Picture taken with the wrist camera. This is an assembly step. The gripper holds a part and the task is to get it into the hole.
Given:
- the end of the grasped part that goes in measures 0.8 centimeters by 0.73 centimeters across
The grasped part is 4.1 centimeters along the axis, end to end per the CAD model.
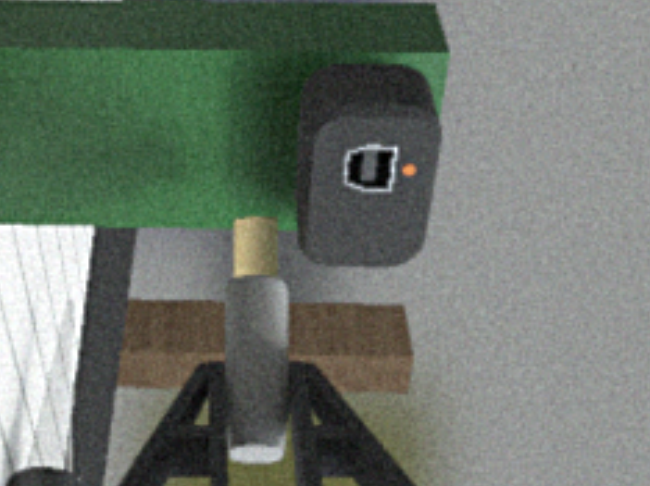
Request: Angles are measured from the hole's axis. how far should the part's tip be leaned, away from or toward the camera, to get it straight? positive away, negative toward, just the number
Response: +24°
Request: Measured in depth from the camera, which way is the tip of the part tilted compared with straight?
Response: Toward the camera
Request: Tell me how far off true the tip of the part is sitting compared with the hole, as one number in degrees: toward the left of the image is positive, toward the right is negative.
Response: -3°
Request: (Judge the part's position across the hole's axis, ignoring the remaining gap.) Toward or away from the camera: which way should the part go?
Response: Toward the camera
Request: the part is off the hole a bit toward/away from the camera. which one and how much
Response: away, 9.1 mm
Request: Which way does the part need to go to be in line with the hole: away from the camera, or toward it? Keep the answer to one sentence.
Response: It needs to go toward the camera.
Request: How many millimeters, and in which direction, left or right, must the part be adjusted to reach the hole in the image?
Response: 20.4 mm, right
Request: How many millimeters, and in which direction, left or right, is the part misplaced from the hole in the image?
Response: 20.4 mm, left
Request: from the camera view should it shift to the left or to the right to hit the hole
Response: to the right
